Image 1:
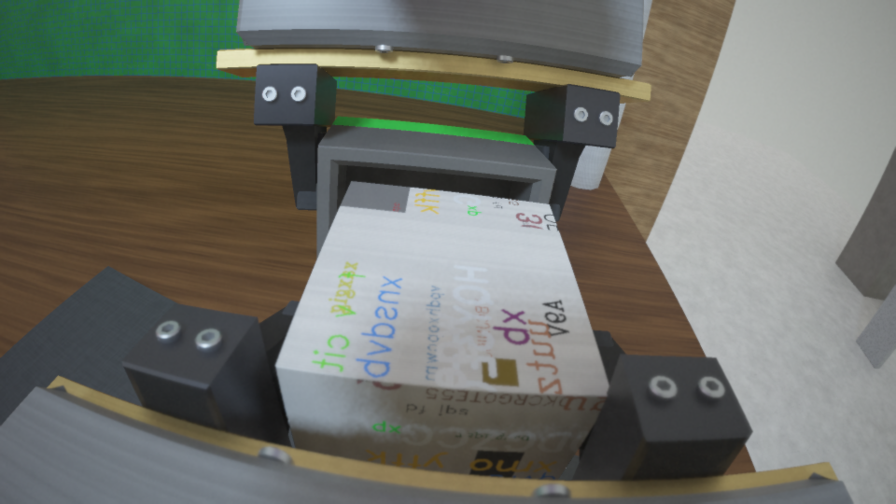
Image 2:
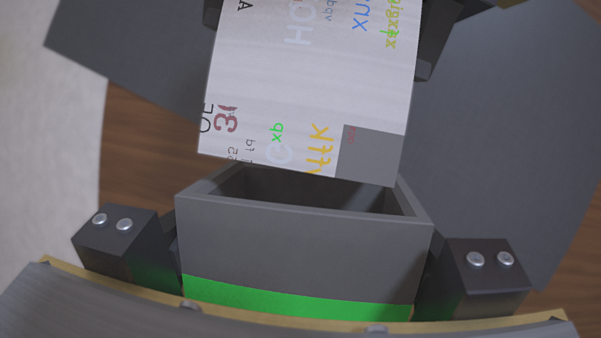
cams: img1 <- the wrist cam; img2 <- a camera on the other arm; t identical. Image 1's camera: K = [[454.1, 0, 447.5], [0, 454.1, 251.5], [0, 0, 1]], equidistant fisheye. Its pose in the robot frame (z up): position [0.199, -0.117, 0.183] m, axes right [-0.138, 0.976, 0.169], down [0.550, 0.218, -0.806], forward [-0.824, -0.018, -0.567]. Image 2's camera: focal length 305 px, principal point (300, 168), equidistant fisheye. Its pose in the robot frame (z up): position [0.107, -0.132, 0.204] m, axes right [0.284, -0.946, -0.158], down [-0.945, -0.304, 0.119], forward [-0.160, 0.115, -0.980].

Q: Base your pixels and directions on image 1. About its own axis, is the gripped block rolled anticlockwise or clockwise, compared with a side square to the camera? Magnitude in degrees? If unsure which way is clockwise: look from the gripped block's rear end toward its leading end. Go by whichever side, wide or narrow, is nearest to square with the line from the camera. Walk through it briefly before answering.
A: Across its leading end, its midline runs from (350, 238) to (534, 258)
Square to the camera, that would run from (350, 245) to (535, 252)
So it's rolled about 5° clockwise
Answer: 5° clockwise
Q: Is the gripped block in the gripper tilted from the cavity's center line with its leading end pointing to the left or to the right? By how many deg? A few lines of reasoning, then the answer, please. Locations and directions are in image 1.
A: Leading end at (443, 248)
50 mm back along its center line: (437, 391)
If it were straight, that would be at (463, 375)
The difference has a component of 27.2 px to the left
At about 5.19 px/mm, that's 27.2 / 5.19 = 5.2 mm
Its rear end leans asin(5.2 / 50) = 6° that way, so its leading end points to the right
Answer: 6° right
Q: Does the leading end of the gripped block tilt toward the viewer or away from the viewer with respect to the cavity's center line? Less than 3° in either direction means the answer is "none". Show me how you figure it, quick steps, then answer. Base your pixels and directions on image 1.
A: Leading end at (443, 248)
50 mm back along its center line: (437, 391)
If it were straight, that would be at (463, 375)
The difference has a component of 14.2 px away from the viewer
At about 3.54 px/mm, that's 14.2 / 3.54 = 4.0 mm
Its rear end leans asin(4.0 / 50) = 5° that way, so its leading end points toward the viewer
Answer: toward
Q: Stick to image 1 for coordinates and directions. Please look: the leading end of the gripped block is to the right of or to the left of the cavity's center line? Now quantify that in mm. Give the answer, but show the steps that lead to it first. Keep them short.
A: Leading end at (443, 248), cavity at (430, 238)
Gap along the axis ≈ 6.2 mm
Pushed straight in, it lands at (441, 238)
Its miss has a component of 11.4 px to the right
Scale that way ≈ 3.42 px/mm
Offset = 11.4 / 3.42 = 3.3 mm
Answer: 3.3 mm right
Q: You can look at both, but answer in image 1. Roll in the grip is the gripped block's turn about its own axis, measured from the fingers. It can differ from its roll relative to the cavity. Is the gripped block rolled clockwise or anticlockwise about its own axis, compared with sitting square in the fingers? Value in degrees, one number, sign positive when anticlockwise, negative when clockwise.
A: -5
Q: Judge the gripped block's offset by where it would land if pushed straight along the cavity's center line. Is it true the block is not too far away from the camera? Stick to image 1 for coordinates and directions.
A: No
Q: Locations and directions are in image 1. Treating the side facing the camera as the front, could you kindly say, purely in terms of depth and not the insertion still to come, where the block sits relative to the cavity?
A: Behind it
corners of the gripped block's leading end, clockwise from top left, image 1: (351, 180), (549, 204), (520, 305), (350, 287)
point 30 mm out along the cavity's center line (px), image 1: (436, 296)
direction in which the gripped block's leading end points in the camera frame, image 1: [0.01, -0.57, 0.82]
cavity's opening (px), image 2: (309, 182)
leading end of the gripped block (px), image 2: (300, 162)
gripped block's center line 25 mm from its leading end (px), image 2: (313, 82)
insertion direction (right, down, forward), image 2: [-0.07, 0.97, 0.24]
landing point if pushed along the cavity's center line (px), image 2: (299, 181)
